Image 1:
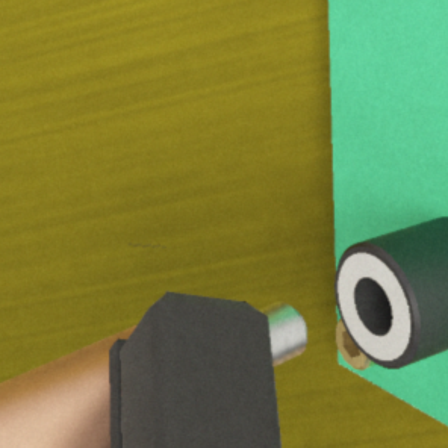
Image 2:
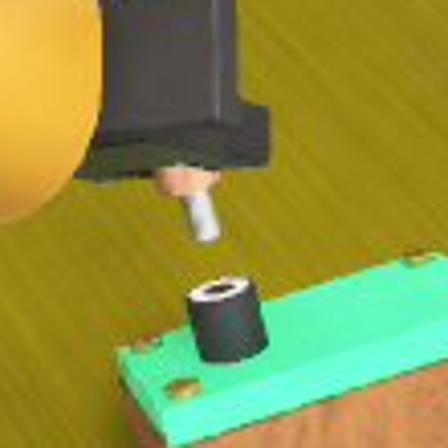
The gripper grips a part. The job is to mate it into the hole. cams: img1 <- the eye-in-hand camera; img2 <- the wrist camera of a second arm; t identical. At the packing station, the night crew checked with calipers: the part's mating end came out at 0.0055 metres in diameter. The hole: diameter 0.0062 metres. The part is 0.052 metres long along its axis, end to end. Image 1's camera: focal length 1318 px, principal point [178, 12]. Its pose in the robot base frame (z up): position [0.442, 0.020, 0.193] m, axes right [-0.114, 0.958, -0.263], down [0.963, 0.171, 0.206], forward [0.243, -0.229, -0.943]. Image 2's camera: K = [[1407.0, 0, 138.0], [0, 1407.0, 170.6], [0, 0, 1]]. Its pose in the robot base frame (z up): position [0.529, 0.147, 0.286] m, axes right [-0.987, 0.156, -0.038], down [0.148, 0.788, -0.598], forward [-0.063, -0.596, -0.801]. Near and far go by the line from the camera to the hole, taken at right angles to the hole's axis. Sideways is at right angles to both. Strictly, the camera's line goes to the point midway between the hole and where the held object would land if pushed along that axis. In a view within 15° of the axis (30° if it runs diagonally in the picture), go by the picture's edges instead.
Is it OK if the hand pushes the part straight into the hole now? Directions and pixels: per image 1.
No. Tilt the part's back end 5° up in the image, pivoting on its tip. Move the part 0.7 mm down in the image. Then push it straight in.
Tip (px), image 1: [294, 325]
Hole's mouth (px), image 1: [373, 306]
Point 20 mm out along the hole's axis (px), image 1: [211, 362]
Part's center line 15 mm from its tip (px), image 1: [170, 382]
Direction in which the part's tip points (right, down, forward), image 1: [0.81, -0.22, 0.54]
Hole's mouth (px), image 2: [219, 289]
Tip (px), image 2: [208, 238]
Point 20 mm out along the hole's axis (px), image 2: [193, 185]
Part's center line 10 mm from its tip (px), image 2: [192, 188]
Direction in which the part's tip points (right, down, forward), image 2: [0.30, 0.92, 0.26]
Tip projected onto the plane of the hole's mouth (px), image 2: [220, 287]
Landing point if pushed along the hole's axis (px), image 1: [368, 300]

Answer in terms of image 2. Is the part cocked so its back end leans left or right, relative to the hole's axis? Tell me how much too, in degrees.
3° left
